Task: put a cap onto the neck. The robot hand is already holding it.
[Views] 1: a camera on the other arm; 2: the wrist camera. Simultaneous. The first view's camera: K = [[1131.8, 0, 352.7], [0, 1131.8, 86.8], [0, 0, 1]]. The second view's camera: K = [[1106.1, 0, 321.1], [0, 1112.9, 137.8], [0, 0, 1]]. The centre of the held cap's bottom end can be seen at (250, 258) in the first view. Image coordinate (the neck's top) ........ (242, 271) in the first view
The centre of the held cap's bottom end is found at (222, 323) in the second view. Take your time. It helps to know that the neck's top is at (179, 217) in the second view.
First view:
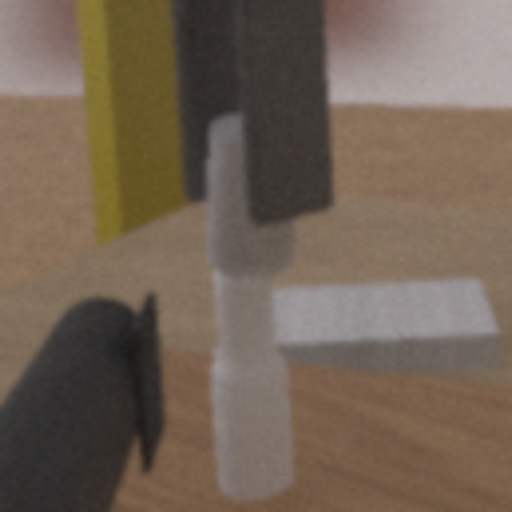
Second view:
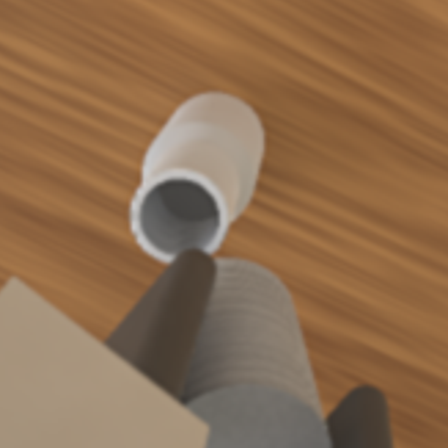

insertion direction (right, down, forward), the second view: [0.00, -0.20, 0.98]
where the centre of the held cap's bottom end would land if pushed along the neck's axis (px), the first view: (252, 289)
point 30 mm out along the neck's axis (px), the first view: (233, 126)
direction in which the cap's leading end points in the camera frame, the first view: [-0.07, 0.95, 0.32]
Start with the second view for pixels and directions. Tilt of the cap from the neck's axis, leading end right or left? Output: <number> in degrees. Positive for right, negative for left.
-11
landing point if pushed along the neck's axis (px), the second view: (227, 304)
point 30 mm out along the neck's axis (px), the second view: (138, 305)
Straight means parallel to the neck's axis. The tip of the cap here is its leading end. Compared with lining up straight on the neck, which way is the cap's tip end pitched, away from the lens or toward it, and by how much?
Toward the lens, 5°
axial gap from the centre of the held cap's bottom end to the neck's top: 0.62 cm
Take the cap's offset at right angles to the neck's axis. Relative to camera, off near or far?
Far
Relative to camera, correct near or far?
Near
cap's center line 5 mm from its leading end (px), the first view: (251, 235)
